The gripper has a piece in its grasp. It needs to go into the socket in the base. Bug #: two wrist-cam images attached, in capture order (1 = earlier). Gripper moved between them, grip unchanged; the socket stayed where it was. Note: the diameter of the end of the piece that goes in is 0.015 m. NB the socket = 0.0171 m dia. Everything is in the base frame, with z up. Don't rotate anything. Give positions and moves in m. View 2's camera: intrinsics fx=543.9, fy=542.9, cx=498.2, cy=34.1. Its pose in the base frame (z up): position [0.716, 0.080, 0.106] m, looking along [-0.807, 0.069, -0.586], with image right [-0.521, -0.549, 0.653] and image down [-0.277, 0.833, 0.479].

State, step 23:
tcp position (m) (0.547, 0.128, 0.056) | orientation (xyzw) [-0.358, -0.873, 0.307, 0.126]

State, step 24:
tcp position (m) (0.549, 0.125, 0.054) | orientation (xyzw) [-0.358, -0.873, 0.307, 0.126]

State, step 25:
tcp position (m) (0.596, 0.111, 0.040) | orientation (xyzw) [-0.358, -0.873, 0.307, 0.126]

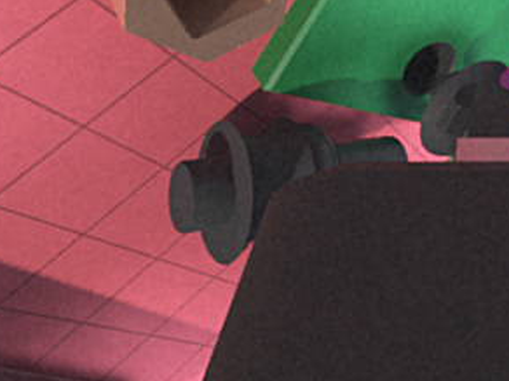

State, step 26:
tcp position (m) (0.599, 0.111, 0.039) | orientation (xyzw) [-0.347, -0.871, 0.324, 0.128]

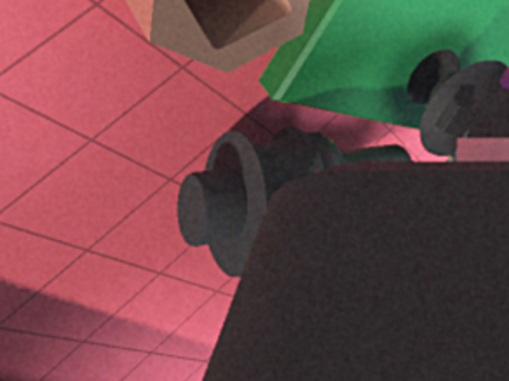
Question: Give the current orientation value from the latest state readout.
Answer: [-0.347, -0.871, 0.324, 0.128]
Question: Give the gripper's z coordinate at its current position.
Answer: 0.039
